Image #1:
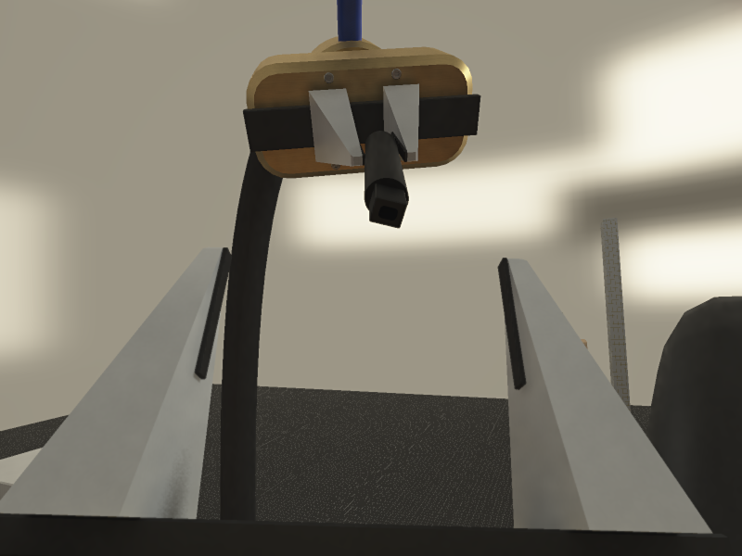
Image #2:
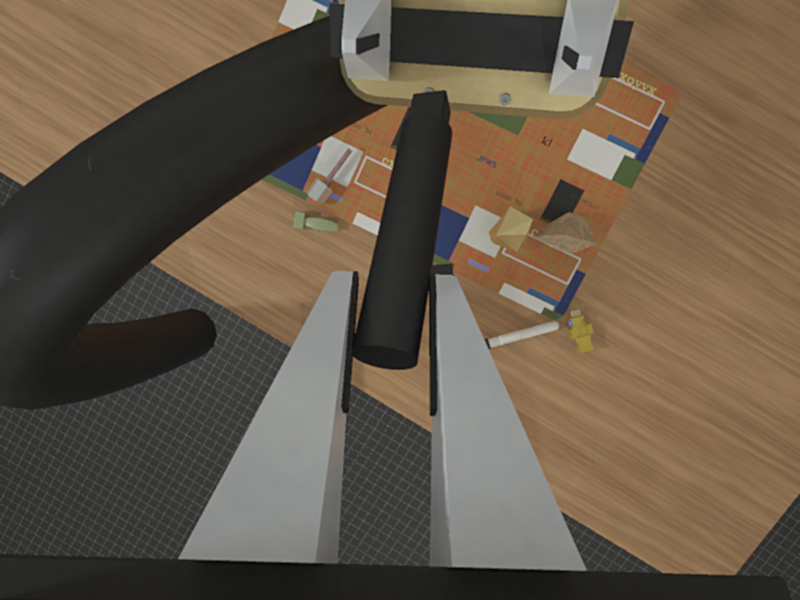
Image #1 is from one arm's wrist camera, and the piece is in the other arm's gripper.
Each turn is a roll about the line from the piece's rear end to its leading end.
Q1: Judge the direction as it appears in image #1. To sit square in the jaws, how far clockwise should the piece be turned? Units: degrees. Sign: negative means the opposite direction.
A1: -17
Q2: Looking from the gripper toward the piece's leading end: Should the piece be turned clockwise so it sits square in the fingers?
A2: Yes
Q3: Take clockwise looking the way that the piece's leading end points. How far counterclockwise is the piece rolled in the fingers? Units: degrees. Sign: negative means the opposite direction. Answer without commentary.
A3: 17
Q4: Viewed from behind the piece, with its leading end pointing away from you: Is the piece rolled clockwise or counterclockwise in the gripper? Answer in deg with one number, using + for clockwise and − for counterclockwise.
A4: -17
